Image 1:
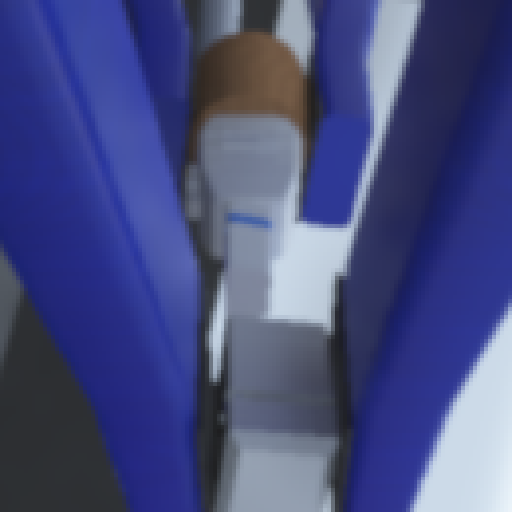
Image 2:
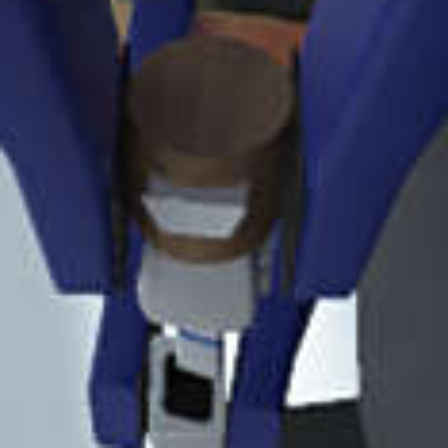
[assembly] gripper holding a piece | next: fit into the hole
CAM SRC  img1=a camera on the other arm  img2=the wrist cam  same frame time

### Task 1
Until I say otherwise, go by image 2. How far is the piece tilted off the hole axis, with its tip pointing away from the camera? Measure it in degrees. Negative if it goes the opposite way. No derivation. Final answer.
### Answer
-11.4
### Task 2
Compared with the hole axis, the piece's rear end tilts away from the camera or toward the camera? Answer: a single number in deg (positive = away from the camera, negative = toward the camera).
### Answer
11.4
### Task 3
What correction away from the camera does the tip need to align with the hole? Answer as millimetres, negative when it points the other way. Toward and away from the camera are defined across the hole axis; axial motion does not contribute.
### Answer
0
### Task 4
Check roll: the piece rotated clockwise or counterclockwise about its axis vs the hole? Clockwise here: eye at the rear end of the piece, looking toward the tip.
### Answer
clockwise
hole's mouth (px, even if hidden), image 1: [266, 371]
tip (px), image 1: [247, 293]
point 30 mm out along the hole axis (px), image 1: [258, 251]
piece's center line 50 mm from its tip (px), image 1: [248, 97]
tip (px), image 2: [201, 345]
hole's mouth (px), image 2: [188, 384]
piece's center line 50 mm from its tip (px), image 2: [208, 122]
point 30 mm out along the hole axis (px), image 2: [189, 314]
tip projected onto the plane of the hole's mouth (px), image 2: [200, 384]
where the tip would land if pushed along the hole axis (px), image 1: [251, 370]
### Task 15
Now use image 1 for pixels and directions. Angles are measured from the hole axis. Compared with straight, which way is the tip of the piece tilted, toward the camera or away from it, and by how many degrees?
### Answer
Away from the camera, 11.1°
